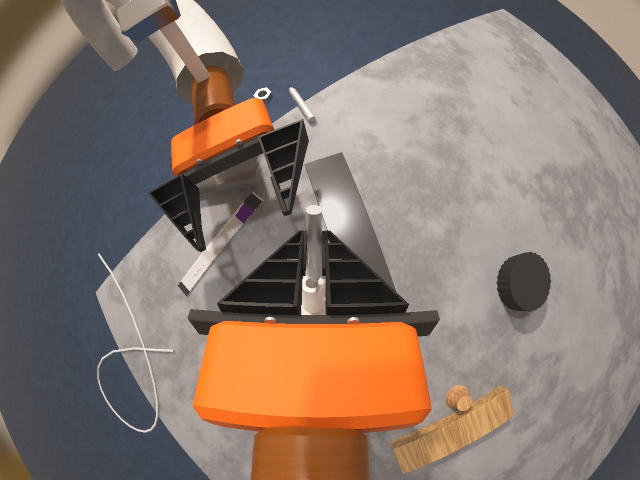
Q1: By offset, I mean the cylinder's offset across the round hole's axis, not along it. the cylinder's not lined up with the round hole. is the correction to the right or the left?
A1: to the left
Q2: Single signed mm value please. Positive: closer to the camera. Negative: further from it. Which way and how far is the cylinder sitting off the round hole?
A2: 2.6
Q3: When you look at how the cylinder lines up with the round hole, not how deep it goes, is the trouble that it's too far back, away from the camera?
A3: No
